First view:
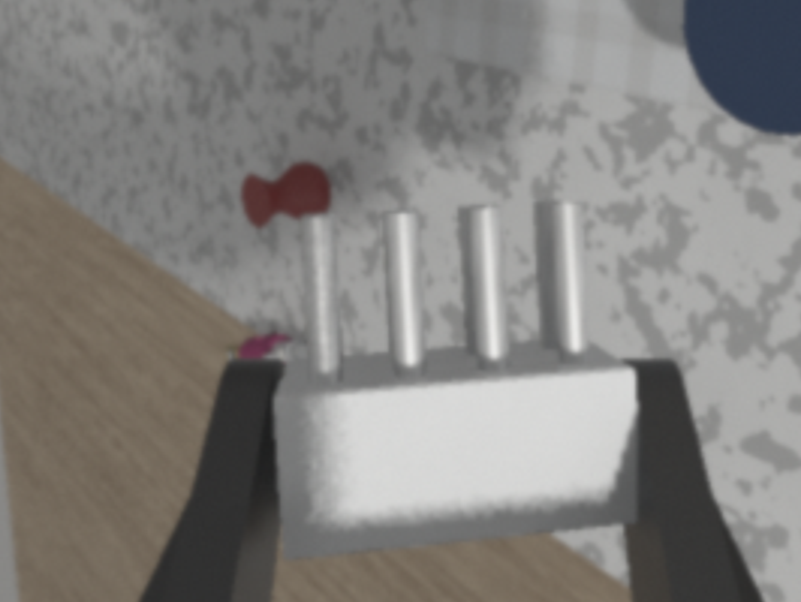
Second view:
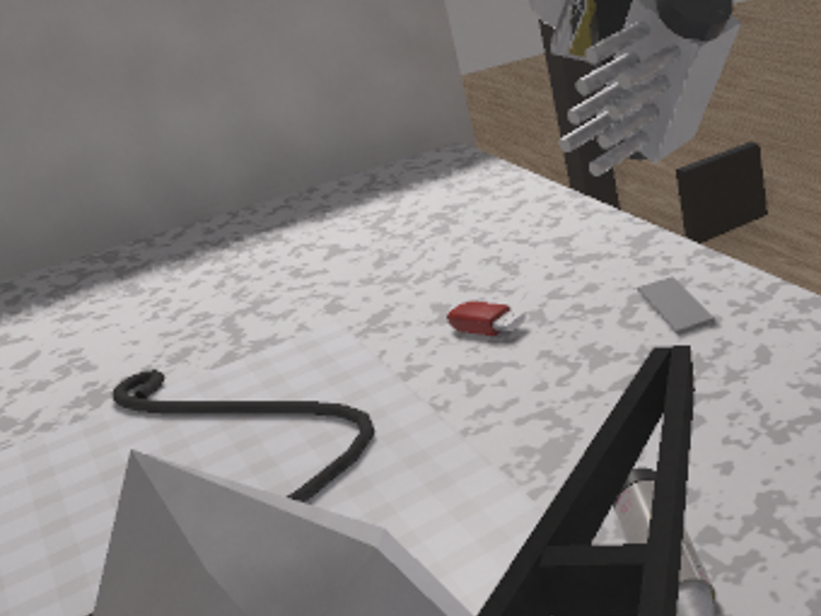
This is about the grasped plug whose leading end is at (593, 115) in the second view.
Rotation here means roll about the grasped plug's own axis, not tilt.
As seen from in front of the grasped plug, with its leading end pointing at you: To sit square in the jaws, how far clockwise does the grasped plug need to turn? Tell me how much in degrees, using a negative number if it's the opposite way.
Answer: 7
